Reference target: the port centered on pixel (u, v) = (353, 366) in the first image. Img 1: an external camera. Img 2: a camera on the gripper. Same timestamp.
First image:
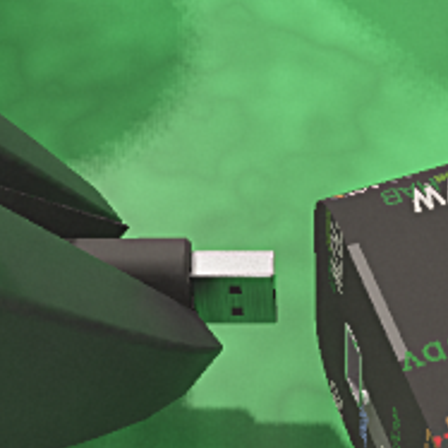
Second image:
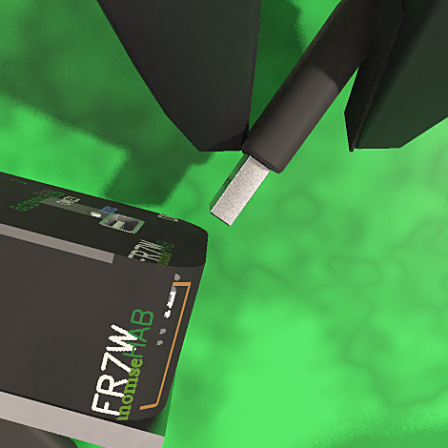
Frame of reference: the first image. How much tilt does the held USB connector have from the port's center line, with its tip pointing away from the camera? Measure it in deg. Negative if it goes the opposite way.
-12
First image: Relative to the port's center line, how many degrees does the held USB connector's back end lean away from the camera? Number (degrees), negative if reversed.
12
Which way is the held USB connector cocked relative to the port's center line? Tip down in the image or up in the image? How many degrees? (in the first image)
Down, 16°
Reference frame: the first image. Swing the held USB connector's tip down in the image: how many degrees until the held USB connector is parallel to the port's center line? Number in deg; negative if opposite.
-16
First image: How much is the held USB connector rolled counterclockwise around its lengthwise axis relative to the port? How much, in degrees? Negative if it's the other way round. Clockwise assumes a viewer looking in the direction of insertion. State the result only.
1
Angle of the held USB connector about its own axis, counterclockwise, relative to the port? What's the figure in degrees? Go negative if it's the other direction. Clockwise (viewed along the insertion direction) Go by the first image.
1
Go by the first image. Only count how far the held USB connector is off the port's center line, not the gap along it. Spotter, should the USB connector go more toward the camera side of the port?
Yes
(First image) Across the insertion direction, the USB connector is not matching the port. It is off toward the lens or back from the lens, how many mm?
Back from the lens, 10 mm.
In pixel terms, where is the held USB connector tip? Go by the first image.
[275, 287]
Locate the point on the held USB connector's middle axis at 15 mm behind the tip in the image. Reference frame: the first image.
[172, 288]
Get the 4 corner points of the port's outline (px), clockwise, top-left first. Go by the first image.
[347, 326], [360, 355], [359, 404], [346, 375]
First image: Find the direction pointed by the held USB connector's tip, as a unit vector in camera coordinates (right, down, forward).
[1.00, -0.01, 0.01]
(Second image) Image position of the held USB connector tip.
[218, 215]
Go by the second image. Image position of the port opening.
[123, 222]
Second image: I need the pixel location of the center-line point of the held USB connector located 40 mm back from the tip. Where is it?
[358, 19]
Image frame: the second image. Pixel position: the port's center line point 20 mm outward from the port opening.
[148, 114]
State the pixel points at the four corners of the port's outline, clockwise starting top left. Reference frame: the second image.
[103, 224], [115, 214], [140, 221], [131, 231]
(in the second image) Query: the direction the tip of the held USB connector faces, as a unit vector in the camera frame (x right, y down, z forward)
[-0.56, 0.80, 0.24]
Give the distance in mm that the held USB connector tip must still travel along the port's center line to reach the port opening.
6 mm
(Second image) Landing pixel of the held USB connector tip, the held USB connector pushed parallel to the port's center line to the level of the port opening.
[210, 245]
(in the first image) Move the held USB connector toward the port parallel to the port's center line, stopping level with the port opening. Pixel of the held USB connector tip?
[313, 276]
